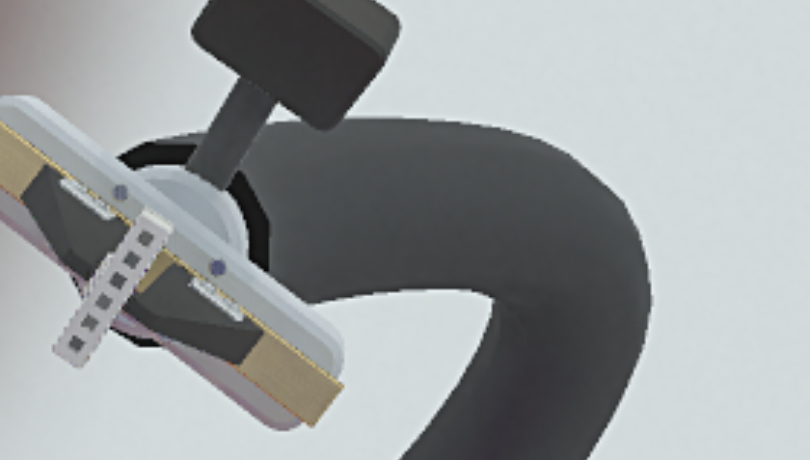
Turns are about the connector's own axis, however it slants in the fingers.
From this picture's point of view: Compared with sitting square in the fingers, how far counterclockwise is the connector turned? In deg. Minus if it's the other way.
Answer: 4

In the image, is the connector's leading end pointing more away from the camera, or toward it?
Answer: Toward
